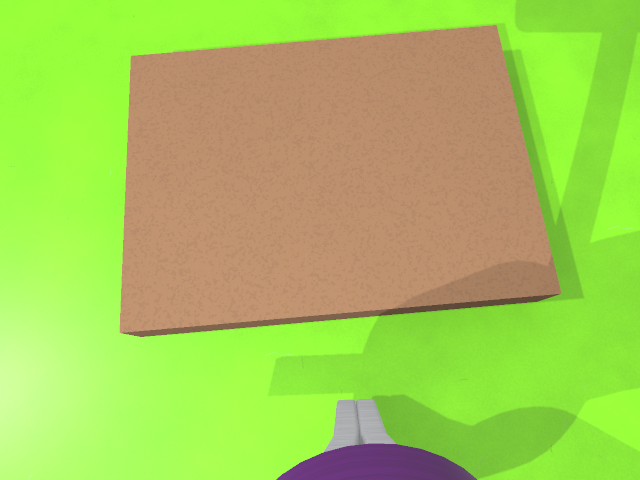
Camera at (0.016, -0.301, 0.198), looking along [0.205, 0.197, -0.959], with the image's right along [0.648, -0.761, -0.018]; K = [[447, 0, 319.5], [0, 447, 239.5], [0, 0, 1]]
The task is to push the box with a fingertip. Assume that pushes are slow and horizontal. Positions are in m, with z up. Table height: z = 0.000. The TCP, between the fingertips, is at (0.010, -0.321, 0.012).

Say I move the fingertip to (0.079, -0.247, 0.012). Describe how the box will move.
It slides along with almost no turn.
